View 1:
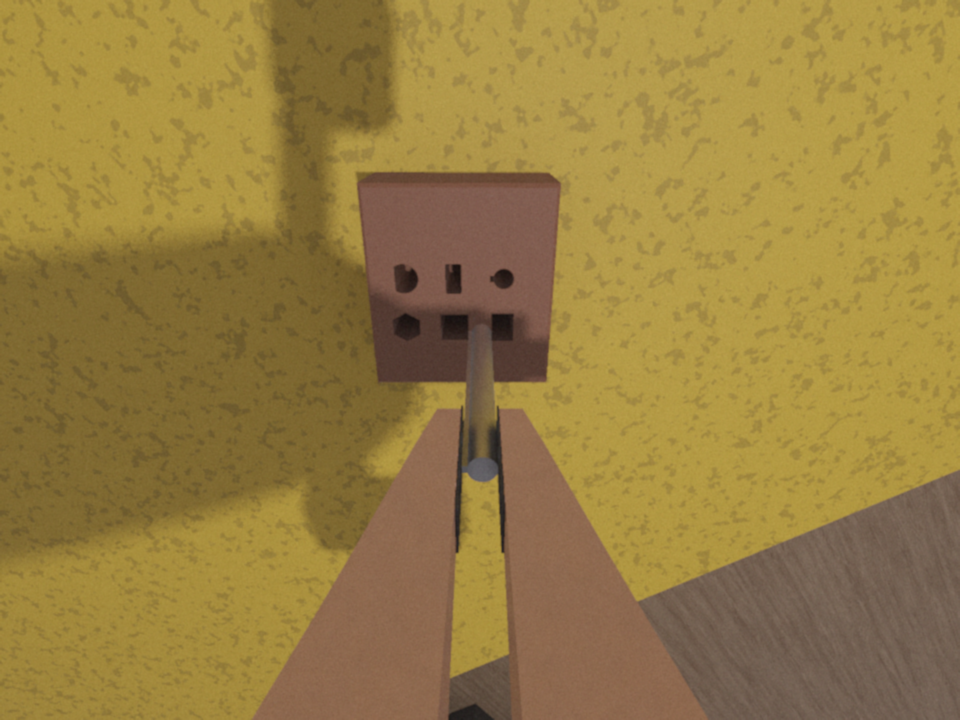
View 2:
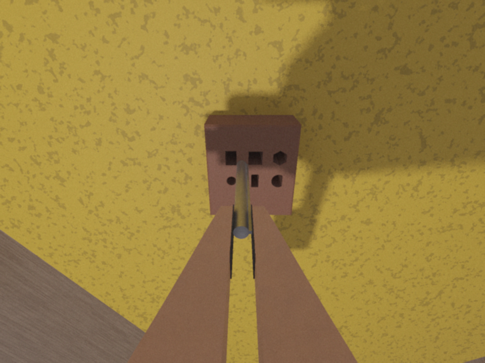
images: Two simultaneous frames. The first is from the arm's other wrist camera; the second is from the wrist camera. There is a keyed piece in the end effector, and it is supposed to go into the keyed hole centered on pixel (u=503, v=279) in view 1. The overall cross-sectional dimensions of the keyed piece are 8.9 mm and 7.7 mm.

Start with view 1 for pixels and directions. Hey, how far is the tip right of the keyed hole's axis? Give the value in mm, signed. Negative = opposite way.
-10.0
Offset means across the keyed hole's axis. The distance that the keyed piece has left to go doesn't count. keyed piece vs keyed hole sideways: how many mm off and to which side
10.0 mm, left
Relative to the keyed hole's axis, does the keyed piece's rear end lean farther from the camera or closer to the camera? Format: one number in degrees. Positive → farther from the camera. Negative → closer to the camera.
0.0
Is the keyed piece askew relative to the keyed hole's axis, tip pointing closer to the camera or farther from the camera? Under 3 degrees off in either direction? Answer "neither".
neither
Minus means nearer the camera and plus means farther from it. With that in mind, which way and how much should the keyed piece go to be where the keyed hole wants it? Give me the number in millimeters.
-18.2 mm
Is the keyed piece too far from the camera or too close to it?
Too far from the camera, by 18.2 mm.
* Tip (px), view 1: [481, 333]
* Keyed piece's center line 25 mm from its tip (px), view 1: [481, 362]
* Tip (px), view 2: [241, 164]
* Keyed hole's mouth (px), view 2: [231, 181]
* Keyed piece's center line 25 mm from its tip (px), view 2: [241, 179]
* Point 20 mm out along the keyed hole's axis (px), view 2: [230, 192]
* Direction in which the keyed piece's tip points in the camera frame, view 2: [0.00, -0.46, 0.89]
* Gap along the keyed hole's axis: 9.6 mm
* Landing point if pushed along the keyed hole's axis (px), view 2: [241, 160]
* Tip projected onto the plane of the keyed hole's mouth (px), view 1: [481, 323]
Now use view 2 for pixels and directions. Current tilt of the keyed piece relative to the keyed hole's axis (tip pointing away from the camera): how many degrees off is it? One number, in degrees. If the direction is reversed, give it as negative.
0.0
